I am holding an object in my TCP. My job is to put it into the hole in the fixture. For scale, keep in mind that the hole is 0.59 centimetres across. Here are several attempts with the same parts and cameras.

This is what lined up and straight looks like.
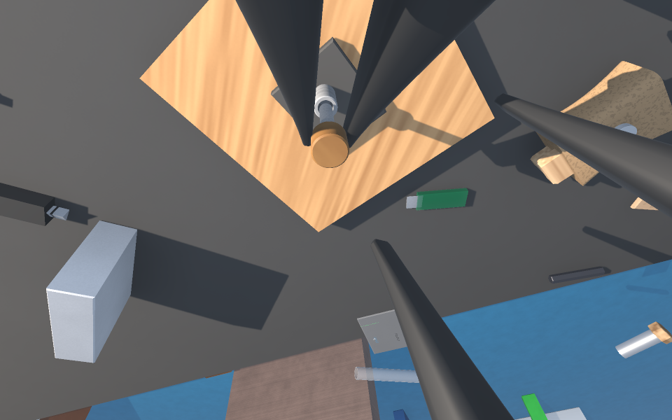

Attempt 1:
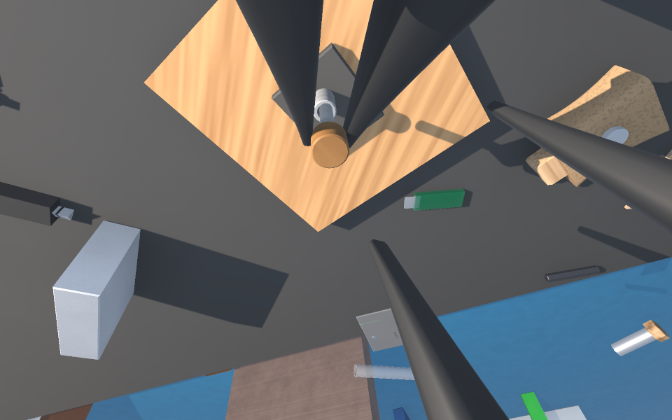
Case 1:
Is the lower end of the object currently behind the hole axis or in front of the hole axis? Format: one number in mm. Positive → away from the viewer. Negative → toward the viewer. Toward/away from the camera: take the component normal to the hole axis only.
-2.5

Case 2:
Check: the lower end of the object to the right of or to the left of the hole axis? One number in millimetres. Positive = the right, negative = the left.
0.4
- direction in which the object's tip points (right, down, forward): [-0.06, -0.61, 0.79]

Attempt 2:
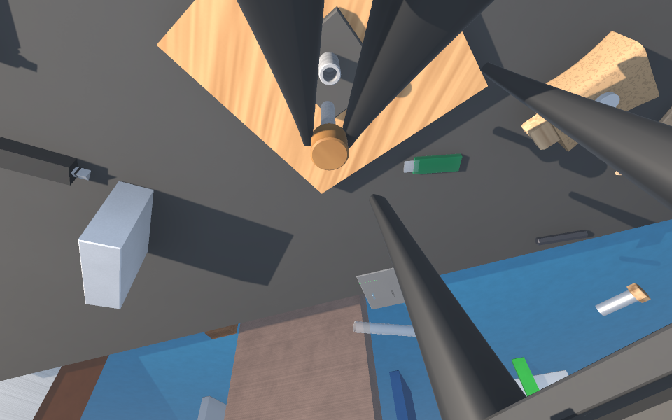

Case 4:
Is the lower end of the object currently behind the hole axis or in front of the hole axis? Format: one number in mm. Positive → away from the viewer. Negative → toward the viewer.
3.8

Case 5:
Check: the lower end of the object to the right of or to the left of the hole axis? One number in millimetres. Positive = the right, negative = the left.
-2.0
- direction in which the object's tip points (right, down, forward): [-0.04, -0.65, 0.76]

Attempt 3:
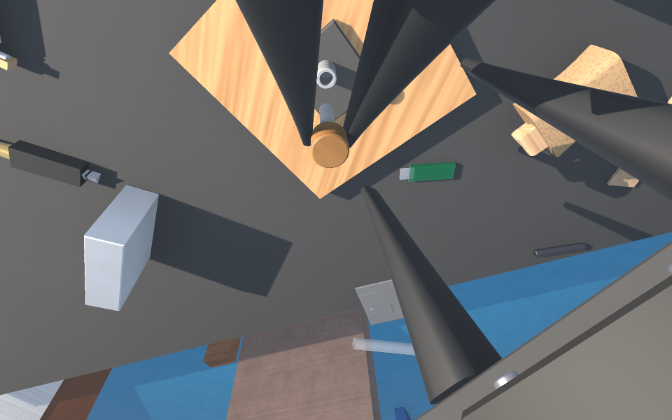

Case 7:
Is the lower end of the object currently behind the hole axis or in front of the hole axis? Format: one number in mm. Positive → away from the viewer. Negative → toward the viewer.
2.1

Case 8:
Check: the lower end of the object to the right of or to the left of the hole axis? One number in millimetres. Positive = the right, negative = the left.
-0.7
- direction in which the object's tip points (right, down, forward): [-0.06, -0.61, 0.79]

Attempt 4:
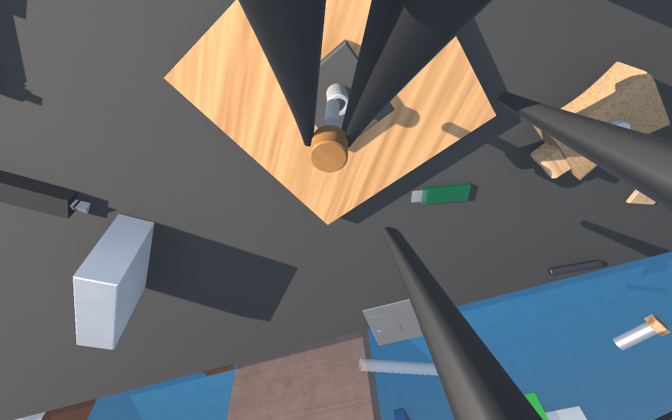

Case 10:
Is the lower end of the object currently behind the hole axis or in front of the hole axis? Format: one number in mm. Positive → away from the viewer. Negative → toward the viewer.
-4.6

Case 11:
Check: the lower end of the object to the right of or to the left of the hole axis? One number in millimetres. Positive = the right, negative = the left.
-2.2
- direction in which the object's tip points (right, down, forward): [0.03, -0.69, 0.72]
